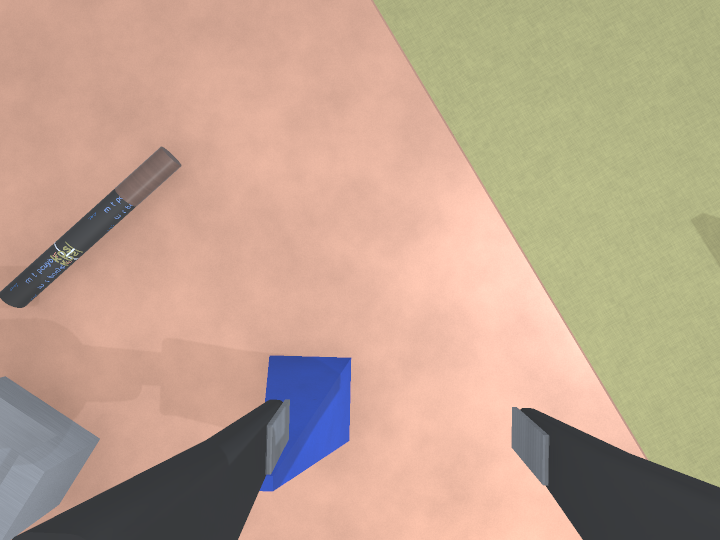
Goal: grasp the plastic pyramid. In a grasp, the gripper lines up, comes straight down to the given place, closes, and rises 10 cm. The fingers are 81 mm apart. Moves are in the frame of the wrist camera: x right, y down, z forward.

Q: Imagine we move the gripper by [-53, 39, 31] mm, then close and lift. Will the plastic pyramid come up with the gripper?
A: Yes
